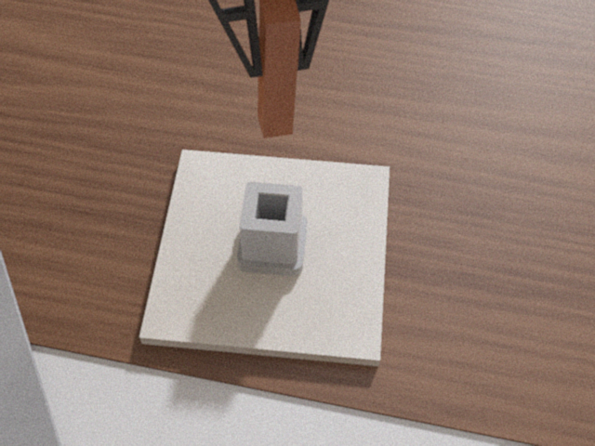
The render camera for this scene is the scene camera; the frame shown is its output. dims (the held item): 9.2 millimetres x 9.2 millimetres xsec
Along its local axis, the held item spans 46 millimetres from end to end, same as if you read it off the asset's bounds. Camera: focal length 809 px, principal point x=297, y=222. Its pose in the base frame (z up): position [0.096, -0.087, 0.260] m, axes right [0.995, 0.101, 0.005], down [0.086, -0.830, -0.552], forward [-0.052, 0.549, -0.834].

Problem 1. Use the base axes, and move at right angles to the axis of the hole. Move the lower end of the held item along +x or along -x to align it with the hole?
-x
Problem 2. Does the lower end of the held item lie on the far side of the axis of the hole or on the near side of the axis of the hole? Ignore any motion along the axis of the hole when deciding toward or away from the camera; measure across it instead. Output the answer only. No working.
Far side
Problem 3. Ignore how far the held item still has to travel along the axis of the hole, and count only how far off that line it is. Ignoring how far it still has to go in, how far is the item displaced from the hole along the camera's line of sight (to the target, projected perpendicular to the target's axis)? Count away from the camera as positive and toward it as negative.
+4 mm
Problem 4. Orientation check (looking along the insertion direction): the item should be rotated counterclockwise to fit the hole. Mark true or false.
False
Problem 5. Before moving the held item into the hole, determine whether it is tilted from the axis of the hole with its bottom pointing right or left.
Left
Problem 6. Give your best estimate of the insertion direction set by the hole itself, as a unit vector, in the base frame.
[0.00, 0.00, -1.00]
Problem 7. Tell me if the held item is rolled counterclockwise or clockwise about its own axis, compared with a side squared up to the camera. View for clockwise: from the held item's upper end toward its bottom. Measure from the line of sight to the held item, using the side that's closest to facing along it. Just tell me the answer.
Counterclockwise
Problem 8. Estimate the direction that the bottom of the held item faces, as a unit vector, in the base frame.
[-0.05, 0.00, -1.00]
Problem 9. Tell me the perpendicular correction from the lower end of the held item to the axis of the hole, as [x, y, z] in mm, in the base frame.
[-1.4, -4.6, 0.0]
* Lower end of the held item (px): x=274, y=125
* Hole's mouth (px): x=271, y=206
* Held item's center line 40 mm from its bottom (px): x=279, y=27
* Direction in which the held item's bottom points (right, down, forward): [-0.05, 0.54, 0.84]
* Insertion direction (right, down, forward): [0.00, 0.55, 0.83]
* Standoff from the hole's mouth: 38 mm
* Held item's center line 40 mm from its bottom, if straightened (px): x=272, y=27
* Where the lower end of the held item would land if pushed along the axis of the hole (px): x=276, y=196
